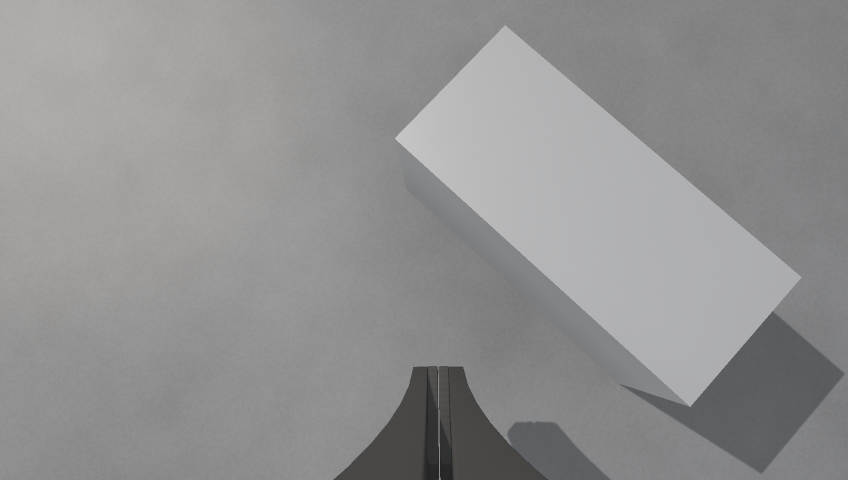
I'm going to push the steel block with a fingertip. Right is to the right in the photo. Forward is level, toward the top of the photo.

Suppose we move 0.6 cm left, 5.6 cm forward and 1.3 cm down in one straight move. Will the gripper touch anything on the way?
Yes.

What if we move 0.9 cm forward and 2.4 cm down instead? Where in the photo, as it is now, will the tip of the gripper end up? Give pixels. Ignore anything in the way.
(438, 331)

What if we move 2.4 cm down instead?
(438, 365)
